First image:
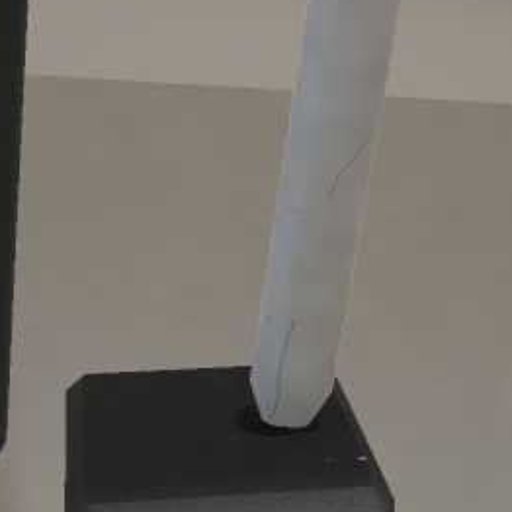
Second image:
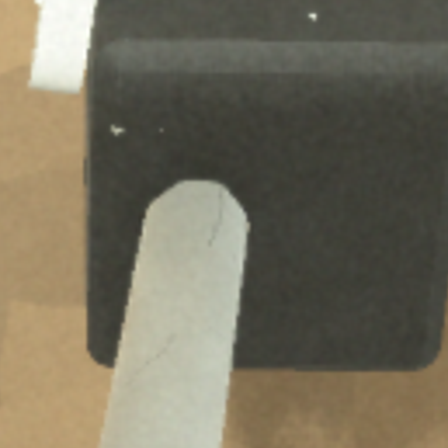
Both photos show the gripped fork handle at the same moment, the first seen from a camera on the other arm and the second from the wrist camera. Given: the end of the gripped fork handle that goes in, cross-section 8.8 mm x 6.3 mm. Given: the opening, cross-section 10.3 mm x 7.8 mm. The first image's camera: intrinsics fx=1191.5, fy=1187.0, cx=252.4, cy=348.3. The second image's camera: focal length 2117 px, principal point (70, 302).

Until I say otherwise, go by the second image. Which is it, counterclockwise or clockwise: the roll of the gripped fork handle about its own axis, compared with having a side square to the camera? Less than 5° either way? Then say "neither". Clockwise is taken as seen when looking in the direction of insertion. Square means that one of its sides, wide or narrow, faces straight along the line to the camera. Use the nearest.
counterclockwise
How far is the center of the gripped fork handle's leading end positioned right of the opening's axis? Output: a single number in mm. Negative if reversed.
0.7
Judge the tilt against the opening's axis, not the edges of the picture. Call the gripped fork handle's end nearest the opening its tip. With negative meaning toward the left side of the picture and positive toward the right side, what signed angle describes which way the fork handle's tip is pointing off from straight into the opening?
+8°
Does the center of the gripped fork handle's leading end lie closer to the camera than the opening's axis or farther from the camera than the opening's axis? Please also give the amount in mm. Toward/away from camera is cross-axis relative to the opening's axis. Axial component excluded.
closer, 4.3 mm
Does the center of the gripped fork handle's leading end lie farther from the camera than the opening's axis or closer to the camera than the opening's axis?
closer
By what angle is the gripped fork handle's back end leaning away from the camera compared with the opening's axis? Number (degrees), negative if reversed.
1
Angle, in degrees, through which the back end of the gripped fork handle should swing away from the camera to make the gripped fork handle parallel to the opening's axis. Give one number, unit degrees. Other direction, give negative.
-1
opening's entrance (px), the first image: (279, 418)
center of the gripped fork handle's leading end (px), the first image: (285, 419)
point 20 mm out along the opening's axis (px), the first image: (283, 247)
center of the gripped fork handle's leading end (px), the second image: (200, 199)
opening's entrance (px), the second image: (195, 231)
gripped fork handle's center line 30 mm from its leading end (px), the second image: (166, 405)
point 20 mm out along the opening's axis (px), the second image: (208, 354)
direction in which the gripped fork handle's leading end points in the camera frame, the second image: [0.13, -0.56, 0.82]
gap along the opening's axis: 2.2 mm
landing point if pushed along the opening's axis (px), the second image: (198, 187)
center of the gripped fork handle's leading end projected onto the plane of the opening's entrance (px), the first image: (285, 437)
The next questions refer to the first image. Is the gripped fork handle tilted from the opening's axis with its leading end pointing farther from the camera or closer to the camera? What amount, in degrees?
closer, 4°
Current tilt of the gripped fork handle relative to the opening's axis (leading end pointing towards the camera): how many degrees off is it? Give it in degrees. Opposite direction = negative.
4
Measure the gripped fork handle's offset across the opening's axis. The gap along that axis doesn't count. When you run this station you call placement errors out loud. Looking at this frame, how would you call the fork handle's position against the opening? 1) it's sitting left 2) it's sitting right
2
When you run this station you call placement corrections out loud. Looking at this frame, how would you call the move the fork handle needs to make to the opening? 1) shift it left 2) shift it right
1
